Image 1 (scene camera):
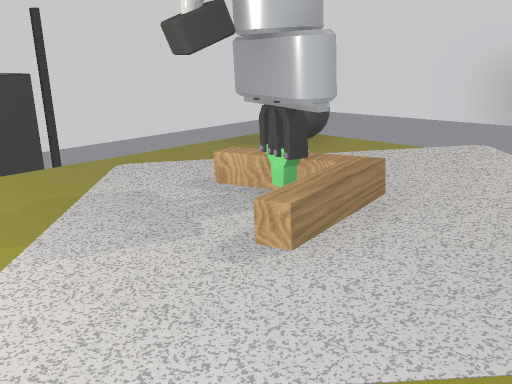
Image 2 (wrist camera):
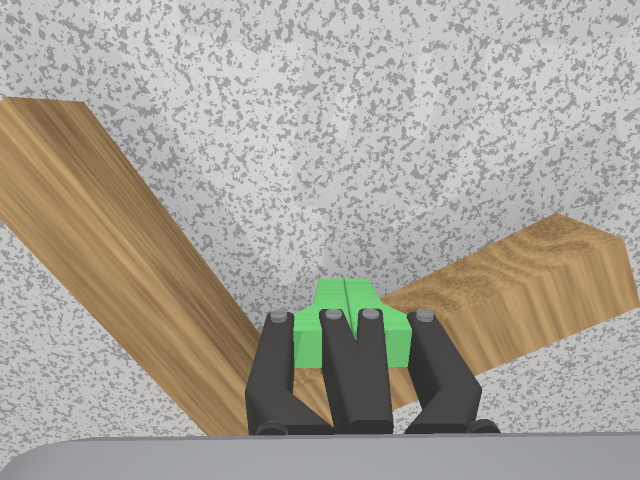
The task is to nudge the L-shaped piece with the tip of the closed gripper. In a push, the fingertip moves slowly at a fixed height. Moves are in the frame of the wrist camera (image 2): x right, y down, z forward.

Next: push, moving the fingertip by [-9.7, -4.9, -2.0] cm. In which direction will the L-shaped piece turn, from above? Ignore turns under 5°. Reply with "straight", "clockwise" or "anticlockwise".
anticlockwise
